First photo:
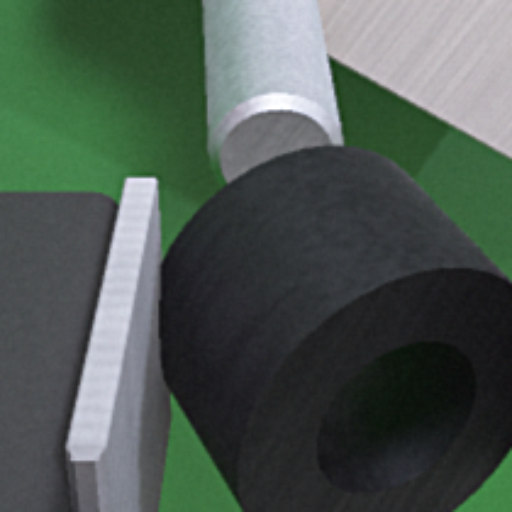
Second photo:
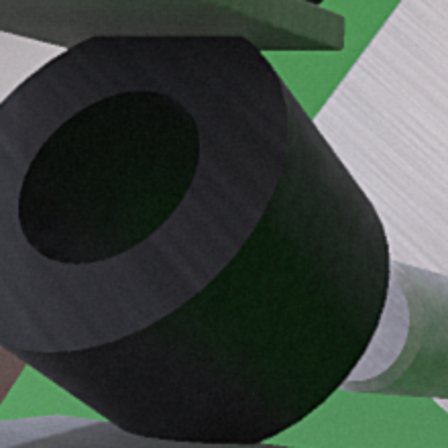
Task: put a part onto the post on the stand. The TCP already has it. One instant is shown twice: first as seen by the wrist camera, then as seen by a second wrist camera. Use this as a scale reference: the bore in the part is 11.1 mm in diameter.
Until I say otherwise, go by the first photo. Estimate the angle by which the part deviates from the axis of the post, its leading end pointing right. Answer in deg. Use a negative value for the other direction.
-22
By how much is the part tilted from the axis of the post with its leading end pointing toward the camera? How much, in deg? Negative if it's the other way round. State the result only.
2
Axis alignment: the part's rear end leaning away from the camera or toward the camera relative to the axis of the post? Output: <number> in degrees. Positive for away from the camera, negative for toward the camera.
2
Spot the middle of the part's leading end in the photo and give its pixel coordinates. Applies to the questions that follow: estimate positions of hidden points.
[291, 280]
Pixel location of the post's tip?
[277, 157]
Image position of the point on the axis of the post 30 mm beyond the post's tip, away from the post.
[309, 441]
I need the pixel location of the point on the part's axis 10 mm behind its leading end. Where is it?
[362, 371]
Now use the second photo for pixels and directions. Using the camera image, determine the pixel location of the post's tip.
[356, 322]
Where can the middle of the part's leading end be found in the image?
[236, 300]
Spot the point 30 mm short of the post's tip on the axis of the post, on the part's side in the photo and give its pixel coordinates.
[80, 272]
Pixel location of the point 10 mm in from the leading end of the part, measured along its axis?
[152, 218]
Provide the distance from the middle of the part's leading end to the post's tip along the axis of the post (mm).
15.2 mm
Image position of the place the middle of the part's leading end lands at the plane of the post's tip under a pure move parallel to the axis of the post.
[353, 321]
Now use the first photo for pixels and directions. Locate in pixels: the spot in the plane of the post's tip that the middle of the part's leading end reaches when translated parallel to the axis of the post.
[277, 154]
